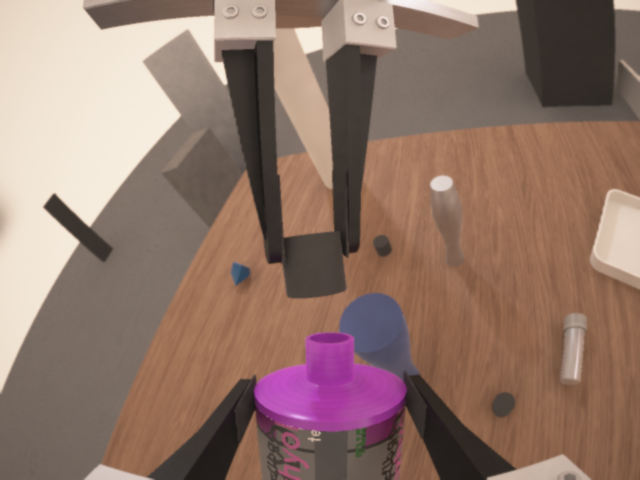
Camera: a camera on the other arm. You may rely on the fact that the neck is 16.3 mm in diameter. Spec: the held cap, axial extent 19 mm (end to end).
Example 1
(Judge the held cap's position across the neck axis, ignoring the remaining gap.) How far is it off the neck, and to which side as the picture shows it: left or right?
4.2 mm to the left

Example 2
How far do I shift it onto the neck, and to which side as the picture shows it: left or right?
4.2 mm to the right

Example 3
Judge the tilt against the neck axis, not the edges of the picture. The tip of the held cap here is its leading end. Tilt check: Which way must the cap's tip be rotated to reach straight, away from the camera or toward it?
The tip must be rotated 2° toward the camera.

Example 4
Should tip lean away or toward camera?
toward

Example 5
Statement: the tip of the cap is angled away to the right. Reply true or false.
true

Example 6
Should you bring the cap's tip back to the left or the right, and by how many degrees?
The left, 6°
